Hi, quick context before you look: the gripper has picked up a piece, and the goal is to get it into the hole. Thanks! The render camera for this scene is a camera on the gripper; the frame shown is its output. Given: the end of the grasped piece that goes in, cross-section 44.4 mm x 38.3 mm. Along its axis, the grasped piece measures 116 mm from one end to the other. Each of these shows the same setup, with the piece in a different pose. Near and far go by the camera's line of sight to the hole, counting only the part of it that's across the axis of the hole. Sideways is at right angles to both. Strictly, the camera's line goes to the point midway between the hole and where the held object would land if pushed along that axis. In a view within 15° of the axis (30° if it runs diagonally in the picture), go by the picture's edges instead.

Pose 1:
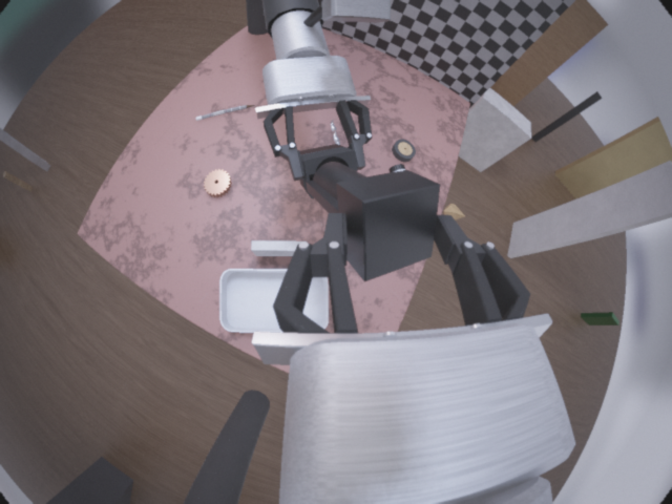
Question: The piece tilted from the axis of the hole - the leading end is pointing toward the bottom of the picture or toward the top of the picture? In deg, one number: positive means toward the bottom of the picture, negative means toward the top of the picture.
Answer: 0
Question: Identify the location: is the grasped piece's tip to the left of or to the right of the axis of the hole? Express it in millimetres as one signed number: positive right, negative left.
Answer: -8.9

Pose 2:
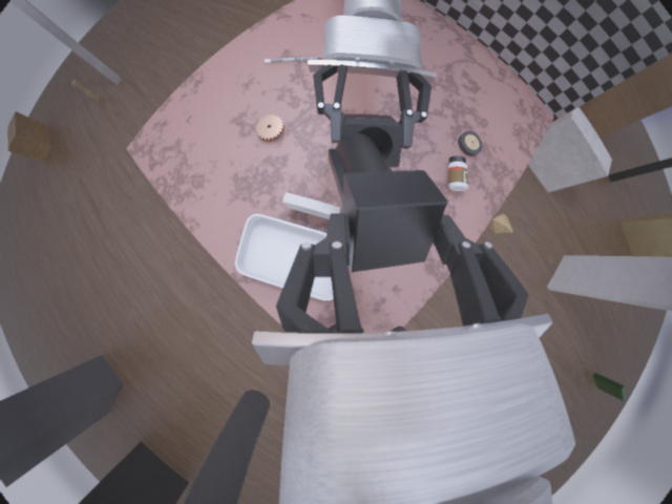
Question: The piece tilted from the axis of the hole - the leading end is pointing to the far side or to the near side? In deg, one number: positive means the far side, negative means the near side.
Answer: -11
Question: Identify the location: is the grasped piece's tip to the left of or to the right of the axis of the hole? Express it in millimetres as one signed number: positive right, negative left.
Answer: -18.0

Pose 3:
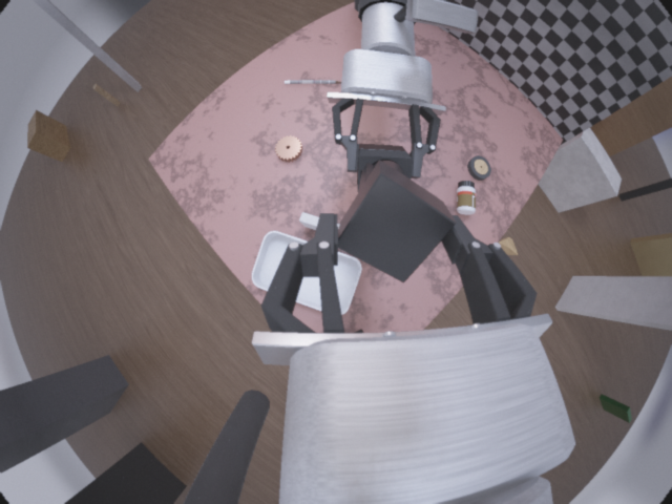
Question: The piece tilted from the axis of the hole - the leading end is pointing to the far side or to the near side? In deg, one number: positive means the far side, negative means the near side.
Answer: 6
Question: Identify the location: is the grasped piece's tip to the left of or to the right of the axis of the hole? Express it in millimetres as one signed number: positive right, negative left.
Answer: 0.9

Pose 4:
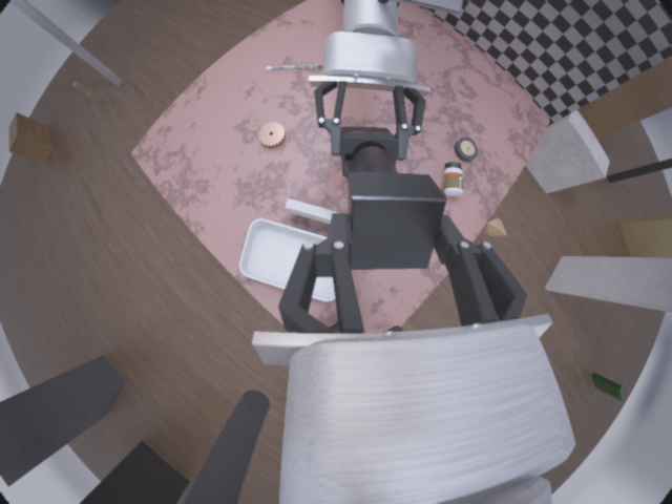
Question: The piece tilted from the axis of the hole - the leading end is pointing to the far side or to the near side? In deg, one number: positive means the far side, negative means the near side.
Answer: 0
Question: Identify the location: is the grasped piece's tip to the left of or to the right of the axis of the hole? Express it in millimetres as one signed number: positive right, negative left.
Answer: 0.0

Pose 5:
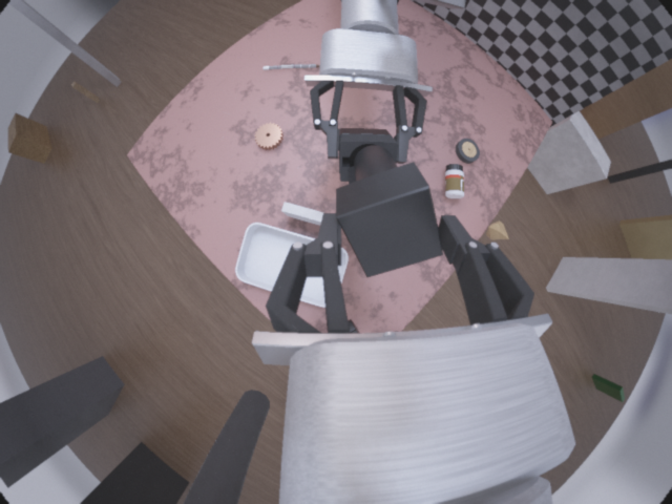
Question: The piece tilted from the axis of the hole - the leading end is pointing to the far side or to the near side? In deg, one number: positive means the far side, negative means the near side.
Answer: 0
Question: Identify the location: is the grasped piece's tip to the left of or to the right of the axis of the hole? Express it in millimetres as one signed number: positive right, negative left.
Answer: 4.6

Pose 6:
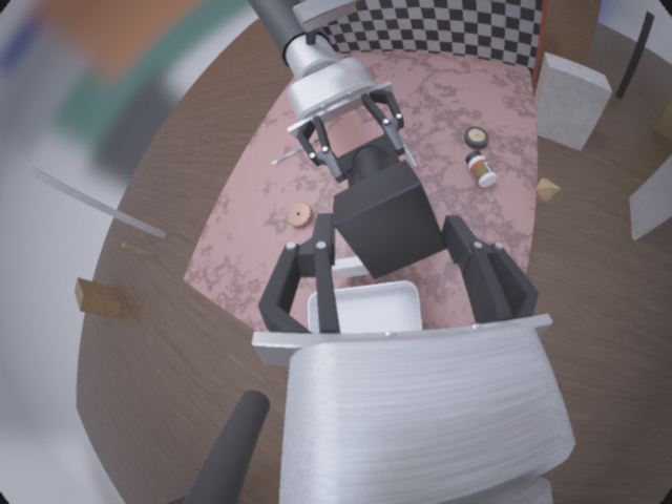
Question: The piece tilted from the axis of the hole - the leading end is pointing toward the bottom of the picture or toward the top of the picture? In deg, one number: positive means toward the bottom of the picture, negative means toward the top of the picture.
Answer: -21
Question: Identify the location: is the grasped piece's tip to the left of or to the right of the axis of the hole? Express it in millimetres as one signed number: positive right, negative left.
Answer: 0.0
